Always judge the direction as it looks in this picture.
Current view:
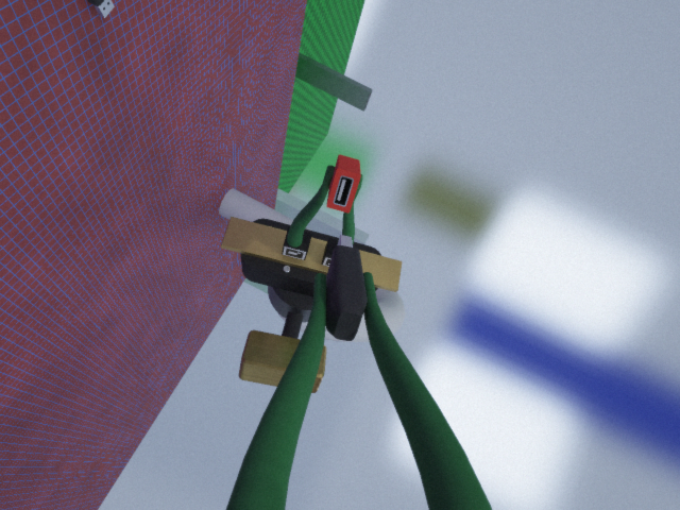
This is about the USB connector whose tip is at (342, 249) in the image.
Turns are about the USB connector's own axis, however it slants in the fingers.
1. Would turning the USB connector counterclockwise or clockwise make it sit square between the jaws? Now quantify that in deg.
counterclockwise, 14°

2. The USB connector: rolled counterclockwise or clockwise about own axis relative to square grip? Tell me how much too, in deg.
clockwise, 14°
